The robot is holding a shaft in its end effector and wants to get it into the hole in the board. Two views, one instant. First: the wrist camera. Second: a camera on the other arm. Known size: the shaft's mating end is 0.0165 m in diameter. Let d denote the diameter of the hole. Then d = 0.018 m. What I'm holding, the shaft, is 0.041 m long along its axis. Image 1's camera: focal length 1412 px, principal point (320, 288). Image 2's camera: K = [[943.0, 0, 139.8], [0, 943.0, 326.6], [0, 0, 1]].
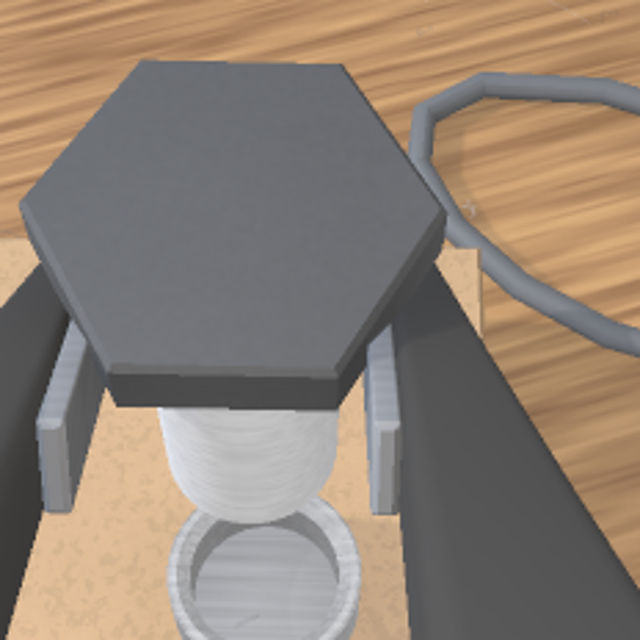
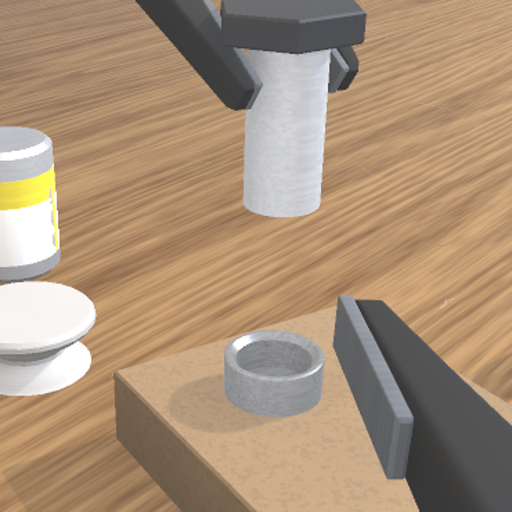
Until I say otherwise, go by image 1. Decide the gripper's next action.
It's lined up and straight, so guide it straight in.
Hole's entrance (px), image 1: (264, 570)
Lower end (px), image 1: (252, 442)
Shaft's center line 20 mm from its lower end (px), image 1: (244, 344)
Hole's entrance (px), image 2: (274, 353)
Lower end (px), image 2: (281, 202)
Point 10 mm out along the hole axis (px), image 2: (275, 315)
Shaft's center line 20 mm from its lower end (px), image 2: (285, 111)
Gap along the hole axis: 3.76 cm
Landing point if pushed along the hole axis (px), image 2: (273, 352)
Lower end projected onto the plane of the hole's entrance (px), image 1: (263, 572)
